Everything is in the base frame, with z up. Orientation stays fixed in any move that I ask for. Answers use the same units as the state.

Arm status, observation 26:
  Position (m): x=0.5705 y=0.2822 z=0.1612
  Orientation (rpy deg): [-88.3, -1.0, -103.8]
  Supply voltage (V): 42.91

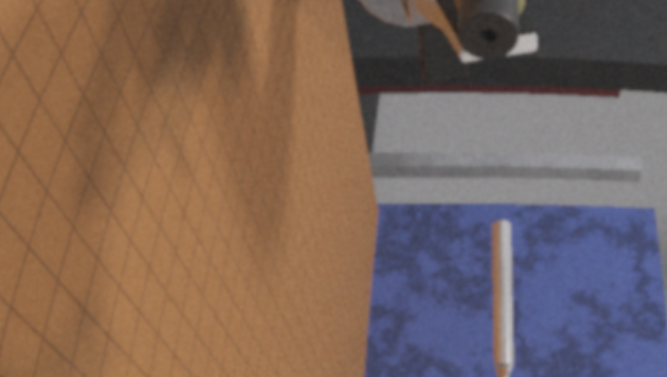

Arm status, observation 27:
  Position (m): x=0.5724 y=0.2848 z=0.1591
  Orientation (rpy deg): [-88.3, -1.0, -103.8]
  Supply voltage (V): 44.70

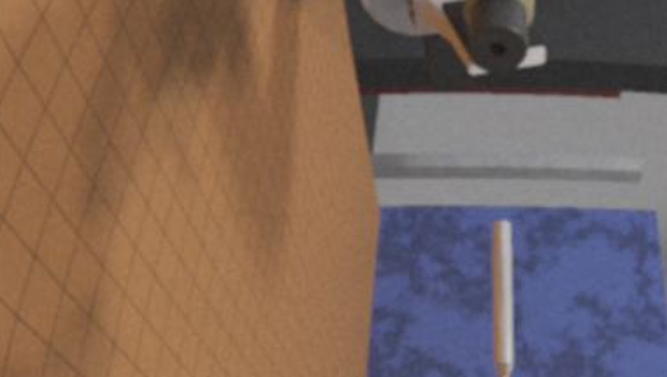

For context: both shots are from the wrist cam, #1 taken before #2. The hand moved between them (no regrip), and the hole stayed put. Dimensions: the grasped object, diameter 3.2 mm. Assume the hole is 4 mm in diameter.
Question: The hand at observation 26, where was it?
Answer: x=0.5705 y=0.2822 z=0.1612
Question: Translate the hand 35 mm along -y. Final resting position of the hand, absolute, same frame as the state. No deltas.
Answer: x=0.5724 y=0.2498 z=0.1591
